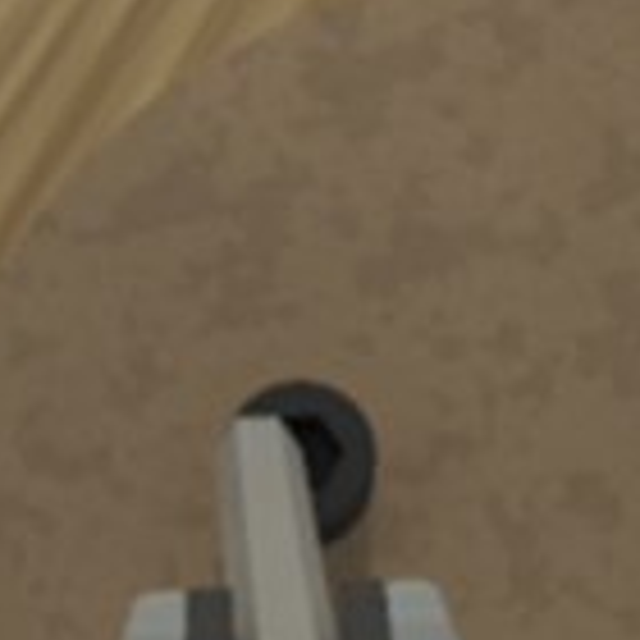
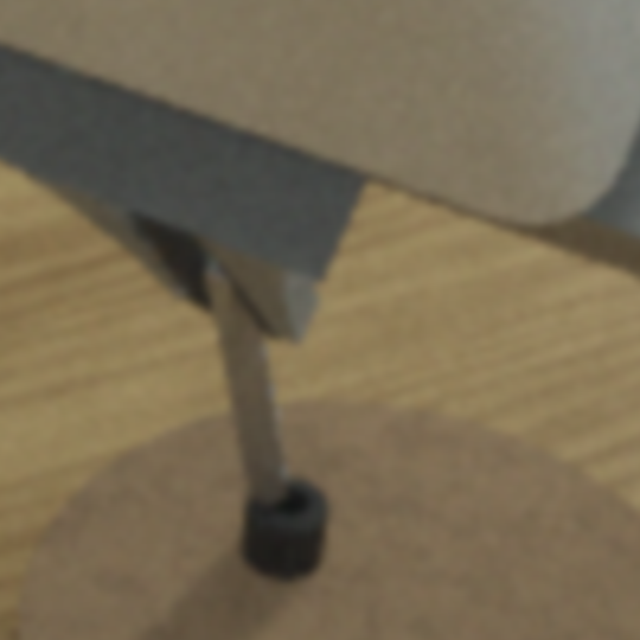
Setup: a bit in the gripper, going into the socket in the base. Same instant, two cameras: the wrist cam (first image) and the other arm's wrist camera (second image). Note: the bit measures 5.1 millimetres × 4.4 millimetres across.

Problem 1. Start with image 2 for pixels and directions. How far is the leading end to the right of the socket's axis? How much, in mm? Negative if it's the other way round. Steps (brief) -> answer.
Leading end at (268, 485), socket at (288, 501)
Gap along the axis ≈ 1.0 mm
Pushed straight in, it lands at (267, 492)
Its miss has a component of 21.9 px to the left
Scale that way ≈ 9.24 px/mm
Offset = 21.9 / 9.24 = 2.4 mm
Final answer: -2.4
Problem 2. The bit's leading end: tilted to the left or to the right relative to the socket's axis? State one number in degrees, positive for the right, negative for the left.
8
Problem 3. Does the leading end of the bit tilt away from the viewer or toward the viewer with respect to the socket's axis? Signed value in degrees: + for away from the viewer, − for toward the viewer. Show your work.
If it were straight, the bit would be seen about 50° from end-on
It's seen about 25° from end-on
Its rear end leans 50 - 25 = 25° toward the viewer, so its leading end points away from the viewer
Final answer: 25
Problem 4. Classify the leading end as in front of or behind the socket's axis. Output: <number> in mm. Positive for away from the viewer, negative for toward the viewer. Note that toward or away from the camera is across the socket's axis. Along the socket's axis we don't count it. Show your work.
Leading end at (268, 485), socket at (288, 501)
Gap along the axis ≈ 1.0 mm
Pushed straight in, it lands at (267, 492)
Its miss has a component of 5.3 px away from the viewer
Scale that way ≈ 6.18 px/mm
Offset = 5.3 / 6.18 = 0.9 mm
Final answer: 0.9
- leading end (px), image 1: (257, 452)
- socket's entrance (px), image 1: (299, 453)
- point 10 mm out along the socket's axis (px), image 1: (299, 417)
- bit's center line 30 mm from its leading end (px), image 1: (279, 614)
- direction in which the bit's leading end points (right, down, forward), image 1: [-0.06, -0.11, 0.99]
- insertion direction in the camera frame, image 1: [0.00, 0.35, 0.94]
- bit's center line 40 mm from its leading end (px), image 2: (236, 304)
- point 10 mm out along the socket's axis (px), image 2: (298, 427)
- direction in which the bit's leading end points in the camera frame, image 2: [0.08, 0.63, 0.77]
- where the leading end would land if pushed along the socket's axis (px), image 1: (257, 456)
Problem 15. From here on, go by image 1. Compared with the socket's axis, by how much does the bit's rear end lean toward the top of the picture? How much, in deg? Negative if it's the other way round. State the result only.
-27
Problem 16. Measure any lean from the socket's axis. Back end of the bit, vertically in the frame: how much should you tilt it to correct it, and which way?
27°, up
